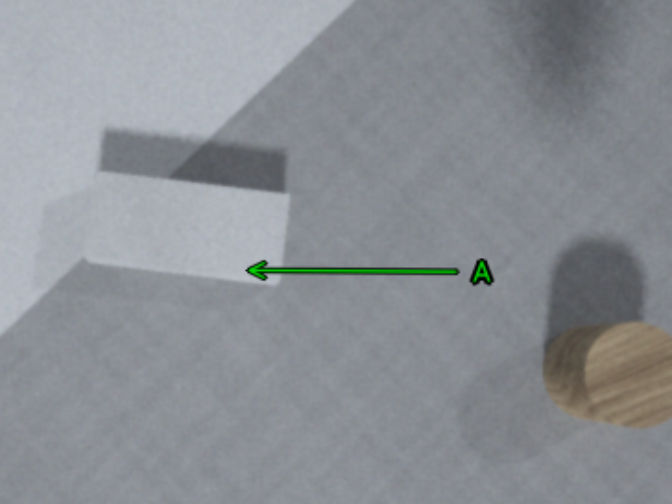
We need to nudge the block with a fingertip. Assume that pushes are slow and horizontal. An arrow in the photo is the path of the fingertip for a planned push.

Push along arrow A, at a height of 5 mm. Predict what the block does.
It slides, and turns clockwise by about 15° (seen from above).
